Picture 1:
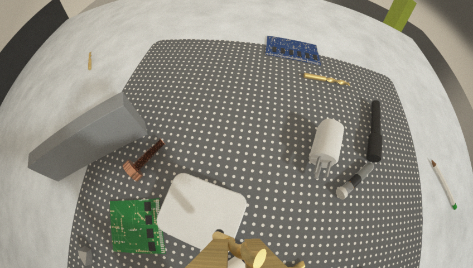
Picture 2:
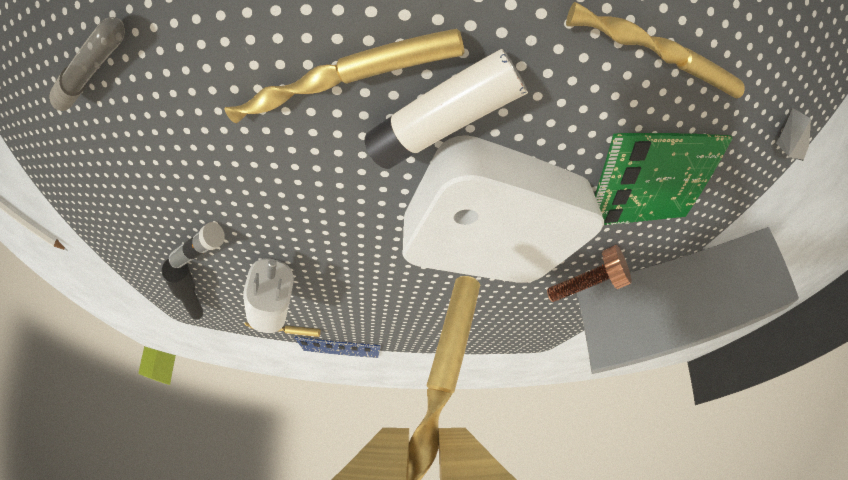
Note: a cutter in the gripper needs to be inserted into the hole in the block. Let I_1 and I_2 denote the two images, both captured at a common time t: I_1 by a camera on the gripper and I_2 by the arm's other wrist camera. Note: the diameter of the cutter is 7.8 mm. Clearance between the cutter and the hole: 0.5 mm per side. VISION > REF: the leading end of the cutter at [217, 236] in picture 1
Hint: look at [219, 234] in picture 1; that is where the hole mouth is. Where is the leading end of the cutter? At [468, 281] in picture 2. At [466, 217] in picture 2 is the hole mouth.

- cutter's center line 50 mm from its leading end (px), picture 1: [236, 247]
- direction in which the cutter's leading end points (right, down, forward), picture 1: [-0.27, 0.43, 0.86]
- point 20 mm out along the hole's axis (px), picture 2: [470, 268]
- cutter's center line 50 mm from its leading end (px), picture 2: [423, 446]
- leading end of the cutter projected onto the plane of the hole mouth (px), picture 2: [463, 217]
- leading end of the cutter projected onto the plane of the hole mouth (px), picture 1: [220, 234]
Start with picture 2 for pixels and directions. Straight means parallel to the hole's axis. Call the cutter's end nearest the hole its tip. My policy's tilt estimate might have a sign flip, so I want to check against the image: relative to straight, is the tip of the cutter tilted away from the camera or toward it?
The tip is tilted away from the camera.
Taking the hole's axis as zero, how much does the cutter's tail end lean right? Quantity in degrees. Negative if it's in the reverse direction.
-16
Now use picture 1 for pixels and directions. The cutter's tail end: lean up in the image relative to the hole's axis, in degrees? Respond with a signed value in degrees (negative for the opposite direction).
-1
